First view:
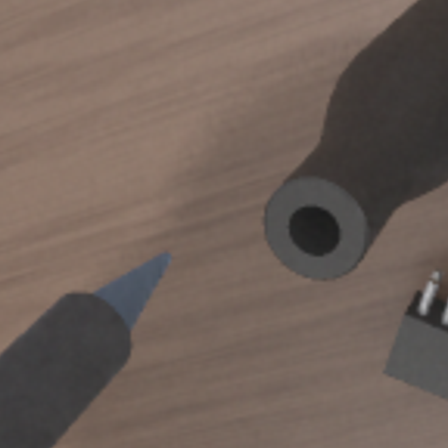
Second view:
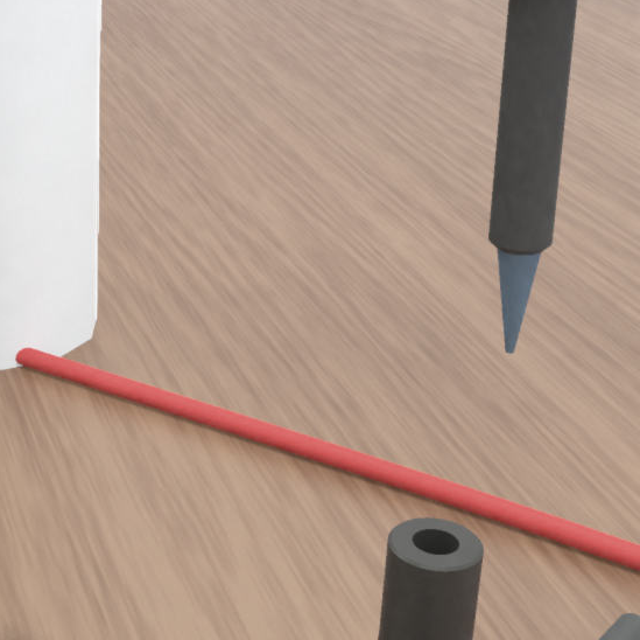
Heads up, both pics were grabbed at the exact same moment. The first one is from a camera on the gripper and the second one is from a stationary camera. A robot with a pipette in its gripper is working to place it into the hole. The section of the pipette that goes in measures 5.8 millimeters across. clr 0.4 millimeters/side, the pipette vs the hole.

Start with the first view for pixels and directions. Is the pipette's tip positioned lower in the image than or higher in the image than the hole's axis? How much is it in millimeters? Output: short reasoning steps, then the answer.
Tip at (166, 256), hole at (314, 231)
Gap along the axis ≈ 27.2 mm
Pushed straight in, it lands at (259, 164)
Its miss has a component of 65.4 px toward the top of the picture
Scale that way ≈ 7.98 px/mm
Offset = 65.4 / 7.98 = 8.2 mm
So: 8.2 mm higher
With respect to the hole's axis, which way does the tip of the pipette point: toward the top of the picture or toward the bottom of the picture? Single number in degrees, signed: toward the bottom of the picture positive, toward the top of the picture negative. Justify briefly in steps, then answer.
Tip at (166, 256)
30 mm back along its center line: (13, 412)
If it were straight, that would be at (21, 406)
The difference has a component of 7.1 px toward the bottom of the picture
At about 11.32 px/mm, that's 7.1 / 11.32 = 0.6 mm
Its tail end leans asin(0.6 / 30) = 1° that way, so its tip points toward the top of the picture
So: -1
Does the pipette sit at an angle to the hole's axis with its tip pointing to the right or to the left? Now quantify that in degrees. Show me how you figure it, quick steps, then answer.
Tip at (166, 256)
30 mm back along its center line: (13, 412)
If it were straight, that would be at (21, 406)
The difference has a component of 9.2 px to the left
At about 10.46 px/mm, that's 9.2 / 10.46 = 0.9 mm
Its tail end leans asin(0.9 / 30) = 2° that way, so its tip points to the right
So: 2° right
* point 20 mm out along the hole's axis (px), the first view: (257, 304)
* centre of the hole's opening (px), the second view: (435, 541)
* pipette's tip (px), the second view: (509, 351)
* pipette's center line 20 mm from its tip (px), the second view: (522, 213)
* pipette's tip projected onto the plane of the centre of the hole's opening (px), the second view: (488, 521)
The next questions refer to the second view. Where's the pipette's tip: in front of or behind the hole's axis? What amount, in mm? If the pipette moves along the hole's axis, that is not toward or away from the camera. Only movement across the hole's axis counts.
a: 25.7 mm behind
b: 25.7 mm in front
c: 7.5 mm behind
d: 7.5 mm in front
c
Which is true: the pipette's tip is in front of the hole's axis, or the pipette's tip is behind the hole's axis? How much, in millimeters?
7.5 mm behind
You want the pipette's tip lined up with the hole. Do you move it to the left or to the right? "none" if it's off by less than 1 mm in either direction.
left
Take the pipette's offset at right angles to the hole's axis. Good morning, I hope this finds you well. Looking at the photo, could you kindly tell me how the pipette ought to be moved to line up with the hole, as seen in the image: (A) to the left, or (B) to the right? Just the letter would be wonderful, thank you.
A
